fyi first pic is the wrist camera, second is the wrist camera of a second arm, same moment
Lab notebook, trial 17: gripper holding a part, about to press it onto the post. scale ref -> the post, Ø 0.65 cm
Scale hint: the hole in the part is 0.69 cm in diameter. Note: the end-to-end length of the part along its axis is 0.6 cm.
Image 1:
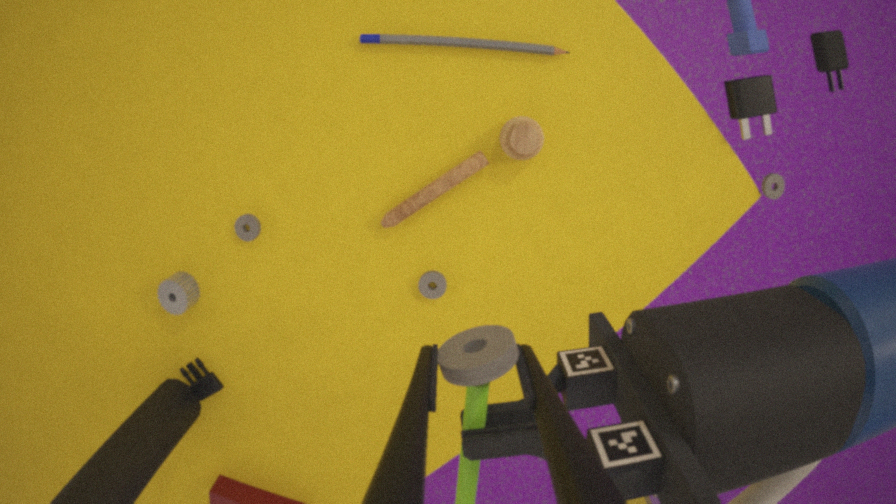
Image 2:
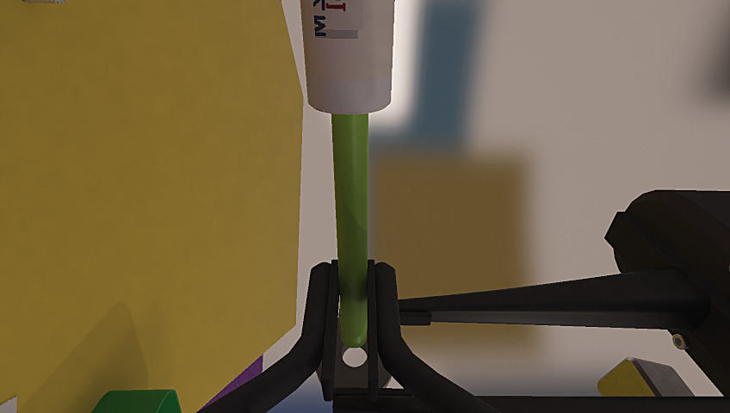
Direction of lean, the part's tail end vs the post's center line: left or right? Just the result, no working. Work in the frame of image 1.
left
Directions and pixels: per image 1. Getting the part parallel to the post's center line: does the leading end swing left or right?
left
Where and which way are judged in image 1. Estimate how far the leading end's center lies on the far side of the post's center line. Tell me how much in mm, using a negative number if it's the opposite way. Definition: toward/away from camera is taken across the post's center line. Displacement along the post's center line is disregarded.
-0.1
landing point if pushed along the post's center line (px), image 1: [478, 381]
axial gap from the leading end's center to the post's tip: 6.0 mm
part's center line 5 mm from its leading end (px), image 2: [354, 358]
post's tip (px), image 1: [478, 381]
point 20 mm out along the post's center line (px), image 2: [354, 385]
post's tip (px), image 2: [354, 337]
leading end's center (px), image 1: [480, 363]
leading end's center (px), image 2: [354, 352]
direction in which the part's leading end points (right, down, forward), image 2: [0.01, -0.64, -0.76]
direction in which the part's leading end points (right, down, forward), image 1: [0.29, 0.91, 0.29]
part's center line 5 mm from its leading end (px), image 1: [475, 347]
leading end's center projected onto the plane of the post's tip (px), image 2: [354, 337]
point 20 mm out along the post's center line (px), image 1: [484, 316]
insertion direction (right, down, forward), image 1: [-0.05, 0.95, 0.31]
